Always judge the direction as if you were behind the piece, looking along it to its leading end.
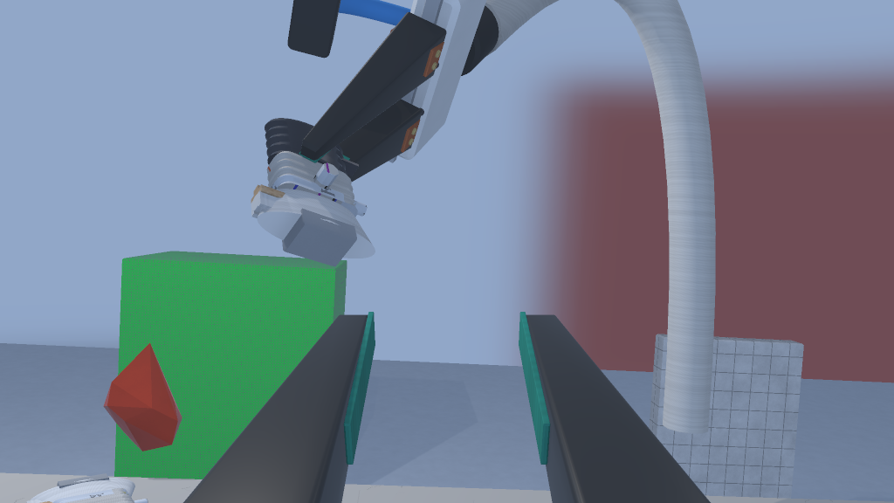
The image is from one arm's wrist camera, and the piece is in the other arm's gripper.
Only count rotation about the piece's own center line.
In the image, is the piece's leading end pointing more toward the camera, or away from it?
Toward
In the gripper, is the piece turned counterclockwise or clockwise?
Counterclockwise
